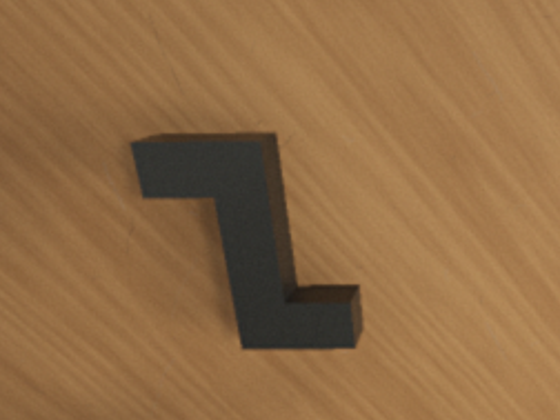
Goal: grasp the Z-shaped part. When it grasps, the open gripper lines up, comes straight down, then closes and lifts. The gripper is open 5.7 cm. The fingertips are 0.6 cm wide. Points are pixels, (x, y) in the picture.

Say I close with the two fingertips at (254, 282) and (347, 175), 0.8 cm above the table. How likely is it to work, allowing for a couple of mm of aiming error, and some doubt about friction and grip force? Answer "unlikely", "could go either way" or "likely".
unlikely
